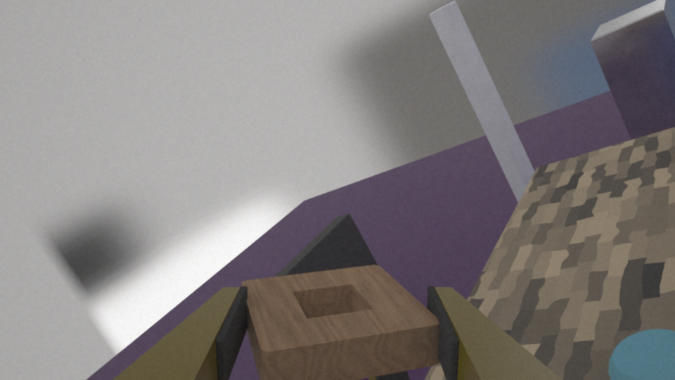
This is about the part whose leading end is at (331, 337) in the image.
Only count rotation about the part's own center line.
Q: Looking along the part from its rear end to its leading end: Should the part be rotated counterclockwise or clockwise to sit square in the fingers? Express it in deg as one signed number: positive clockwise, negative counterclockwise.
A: +16.6

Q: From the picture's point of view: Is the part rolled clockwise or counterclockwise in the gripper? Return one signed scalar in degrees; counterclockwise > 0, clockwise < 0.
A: +16.6

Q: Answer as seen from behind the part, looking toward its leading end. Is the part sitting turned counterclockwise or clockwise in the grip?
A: Counterclockwise

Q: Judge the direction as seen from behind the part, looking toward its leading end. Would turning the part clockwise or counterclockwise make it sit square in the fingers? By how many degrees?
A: Clockwise, 16.6°
